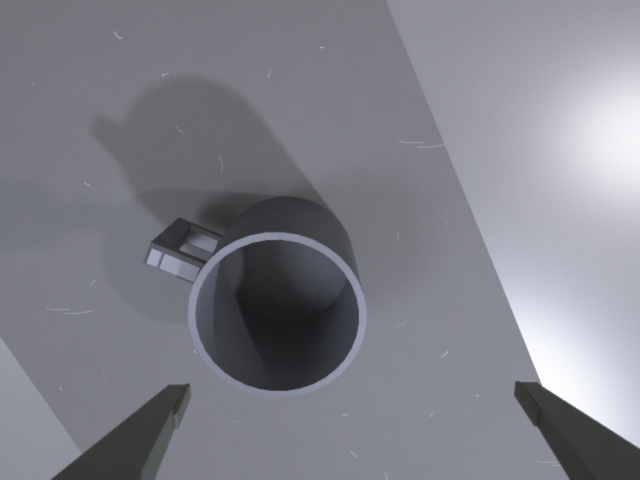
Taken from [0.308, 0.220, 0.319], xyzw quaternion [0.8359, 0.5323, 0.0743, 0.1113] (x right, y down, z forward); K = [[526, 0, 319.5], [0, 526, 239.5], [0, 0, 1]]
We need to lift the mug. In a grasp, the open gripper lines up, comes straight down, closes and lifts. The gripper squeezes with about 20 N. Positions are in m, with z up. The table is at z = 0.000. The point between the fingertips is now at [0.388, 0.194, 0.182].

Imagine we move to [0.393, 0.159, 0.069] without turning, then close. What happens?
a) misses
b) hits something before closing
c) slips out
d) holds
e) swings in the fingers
d

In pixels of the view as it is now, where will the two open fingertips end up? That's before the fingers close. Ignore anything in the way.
[186, 303] and [373, 302]

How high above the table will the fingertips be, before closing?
0.069 m

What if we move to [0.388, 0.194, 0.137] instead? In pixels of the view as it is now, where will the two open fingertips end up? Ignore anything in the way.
[218, 325] and [470, 323]

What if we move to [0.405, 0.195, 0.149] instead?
[235, 377] and [498, 375]

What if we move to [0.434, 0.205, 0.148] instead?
[294, 429] and [548, 427]

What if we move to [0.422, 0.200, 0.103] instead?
[277, 351] and [487, 349]
